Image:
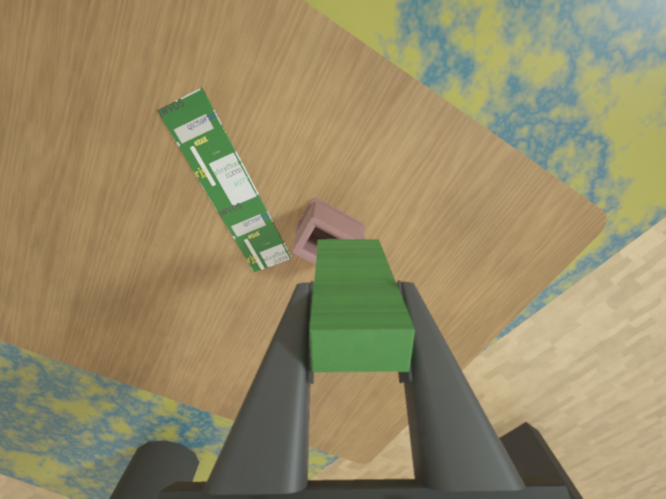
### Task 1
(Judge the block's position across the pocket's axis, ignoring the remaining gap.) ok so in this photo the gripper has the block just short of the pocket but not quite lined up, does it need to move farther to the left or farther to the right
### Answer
farther to the left

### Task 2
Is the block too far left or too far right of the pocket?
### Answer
right

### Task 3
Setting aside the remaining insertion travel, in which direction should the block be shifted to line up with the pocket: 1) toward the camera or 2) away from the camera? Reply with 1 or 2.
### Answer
2

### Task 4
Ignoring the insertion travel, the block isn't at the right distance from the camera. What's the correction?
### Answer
Move it farther from the camera.

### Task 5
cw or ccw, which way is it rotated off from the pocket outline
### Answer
ccw
